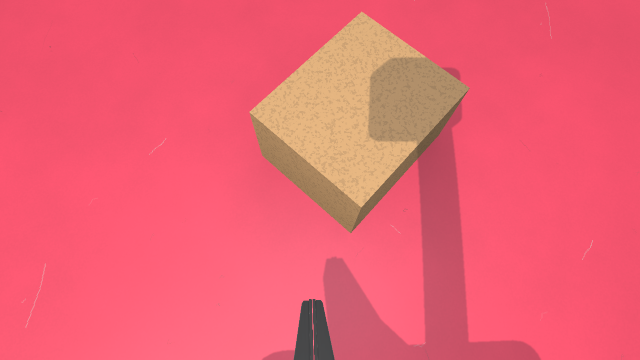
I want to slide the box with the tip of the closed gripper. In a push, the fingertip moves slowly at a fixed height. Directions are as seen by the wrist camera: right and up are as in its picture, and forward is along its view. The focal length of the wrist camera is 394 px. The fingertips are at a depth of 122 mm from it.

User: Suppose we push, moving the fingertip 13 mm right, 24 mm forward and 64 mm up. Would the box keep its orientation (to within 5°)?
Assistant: Yes

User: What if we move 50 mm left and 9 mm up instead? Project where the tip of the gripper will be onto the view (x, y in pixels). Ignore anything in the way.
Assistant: (150, 276)

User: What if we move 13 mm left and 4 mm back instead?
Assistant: (268, 311)
